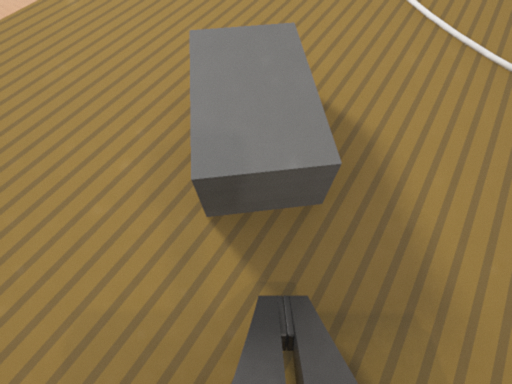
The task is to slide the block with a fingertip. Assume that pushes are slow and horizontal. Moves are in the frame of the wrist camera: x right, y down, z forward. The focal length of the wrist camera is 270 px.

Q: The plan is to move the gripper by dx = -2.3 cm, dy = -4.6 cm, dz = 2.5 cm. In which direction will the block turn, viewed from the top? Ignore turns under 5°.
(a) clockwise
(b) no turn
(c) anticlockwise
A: a
